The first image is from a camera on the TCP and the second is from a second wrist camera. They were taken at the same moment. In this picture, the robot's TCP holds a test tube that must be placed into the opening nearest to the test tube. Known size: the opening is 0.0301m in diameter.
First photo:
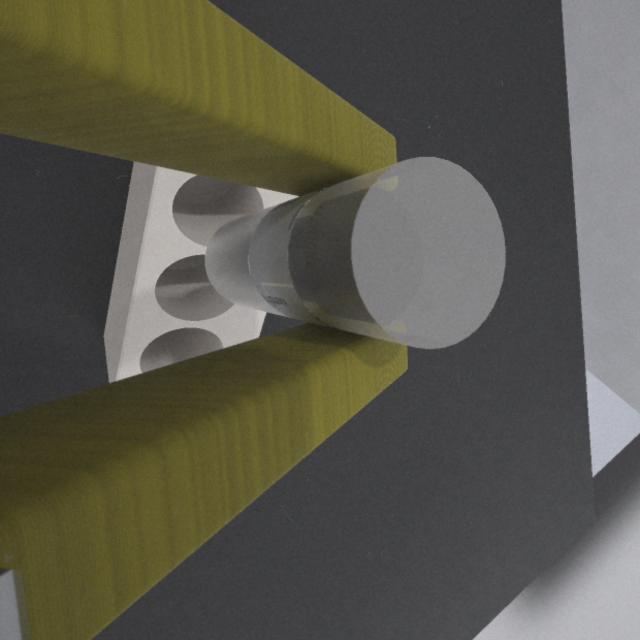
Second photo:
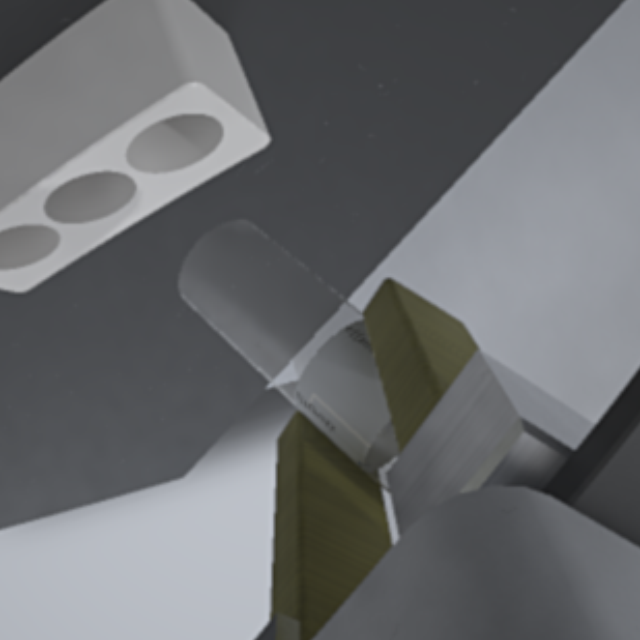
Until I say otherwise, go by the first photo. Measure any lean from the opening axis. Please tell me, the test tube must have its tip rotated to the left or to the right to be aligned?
To the right.
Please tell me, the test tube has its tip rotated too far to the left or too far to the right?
Too far to the left.
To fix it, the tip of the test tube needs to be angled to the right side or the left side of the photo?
It needs to be angled to the right side.
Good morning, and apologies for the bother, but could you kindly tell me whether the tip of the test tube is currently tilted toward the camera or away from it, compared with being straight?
Away
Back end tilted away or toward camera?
toward
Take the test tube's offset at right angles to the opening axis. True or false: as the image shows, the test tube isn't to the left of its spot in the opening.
True
